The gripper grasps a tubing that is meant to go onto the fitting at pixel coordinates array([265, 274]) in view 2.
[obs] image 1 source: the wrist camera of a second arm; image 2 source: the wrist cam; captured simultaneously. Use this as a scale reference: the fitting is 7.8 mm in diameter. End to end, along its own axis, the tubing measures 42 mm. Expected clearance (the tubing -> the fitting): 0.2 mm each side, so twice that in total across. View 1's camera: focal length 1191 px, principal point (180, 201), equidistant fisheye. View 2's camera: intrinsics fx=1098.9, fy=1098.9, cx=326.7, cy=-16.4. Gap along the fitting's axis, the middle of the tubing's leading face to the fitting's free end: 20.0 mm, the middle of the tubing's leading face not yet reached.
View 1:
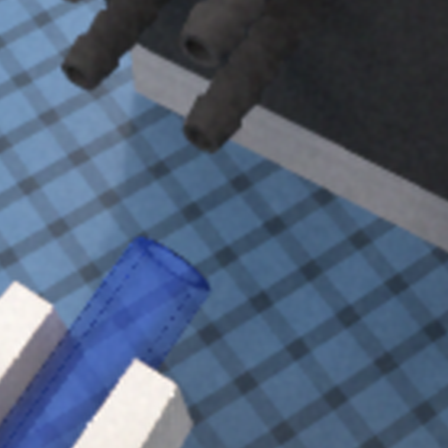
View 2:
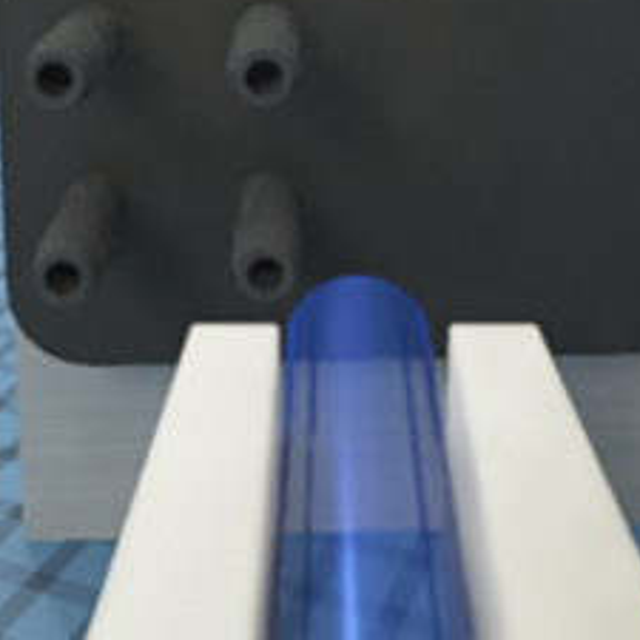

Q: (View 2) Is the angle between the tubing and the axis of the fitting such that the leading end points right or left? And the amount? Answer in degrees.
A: 3° right
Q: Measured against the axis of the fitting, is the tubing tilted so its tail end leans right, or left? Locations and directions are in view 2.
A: Left
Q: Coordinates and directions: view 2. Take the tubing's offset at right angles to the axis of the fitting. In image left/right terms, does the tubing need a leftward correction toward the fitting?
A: Yes
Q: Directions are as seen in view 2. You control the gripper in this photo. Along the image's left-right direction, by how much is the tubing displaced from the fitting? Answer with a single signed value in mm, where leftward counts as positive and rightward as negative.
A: -8.4 mm
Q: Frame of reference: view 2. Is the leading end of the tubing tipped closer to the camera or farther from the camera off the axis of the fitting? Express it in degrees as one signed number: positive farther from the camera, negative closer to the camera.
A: -7
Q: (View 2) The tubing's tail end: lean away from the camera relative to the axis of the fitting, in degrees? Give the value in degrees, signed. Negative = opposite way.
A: 7
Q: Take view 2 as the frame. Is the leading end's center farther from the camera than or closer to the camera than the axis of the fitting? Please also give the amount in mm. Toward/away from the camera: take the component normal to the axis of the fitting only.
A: 2.4 mm closer
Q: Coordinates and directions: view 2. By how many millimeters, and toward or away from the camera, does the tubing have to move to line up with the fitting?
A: 2.4 mm away from the camera.
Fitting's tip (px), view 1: (199, 138)
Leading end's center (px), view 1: (173, 264)
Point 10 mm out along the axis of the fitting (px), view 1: (162, 190)
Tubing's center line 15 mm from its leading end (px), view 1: (108, 355)
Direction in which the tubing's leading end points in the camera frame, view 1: [0.56, -0.78, 0.28]
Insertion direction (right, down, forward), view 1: [0.53, -0.75, 0.40]
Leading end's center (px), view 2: (357, 336)
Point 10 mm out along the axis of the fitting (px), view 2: (264, 317)
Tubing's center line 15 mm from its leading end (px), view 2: (363, 454)
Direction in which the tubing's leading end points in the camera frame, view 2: [0.00, -0.27, 0.96]
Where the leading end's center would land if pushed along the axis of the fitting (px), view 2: (344, 247)
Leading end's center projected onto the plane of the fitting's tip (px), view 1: (250, 154)
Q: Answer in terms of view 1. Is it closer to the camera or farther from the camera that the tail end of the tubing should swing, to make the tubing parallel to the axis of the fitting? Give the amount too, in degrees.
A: 7° closer
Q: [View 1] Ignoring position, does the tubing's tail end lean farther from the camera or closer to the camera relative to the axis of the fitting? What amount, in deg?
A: 7° farther
